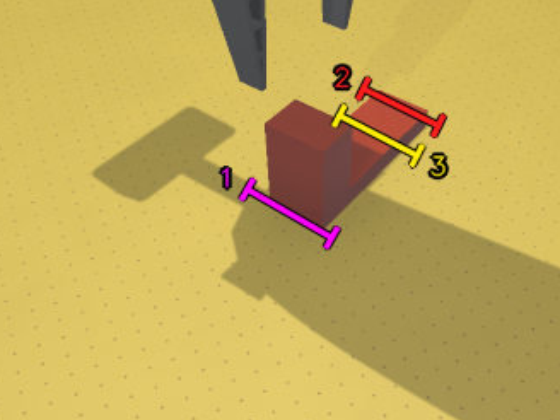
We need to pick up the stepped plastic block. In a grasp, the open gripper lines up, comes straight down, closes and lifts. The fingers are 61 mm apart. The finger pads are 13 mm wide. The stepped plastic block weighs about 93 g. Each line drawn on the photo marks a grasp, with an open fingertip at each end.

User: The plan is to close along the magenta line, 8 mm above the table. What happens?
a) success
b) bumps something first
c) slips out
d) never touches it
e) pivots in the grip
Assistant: a
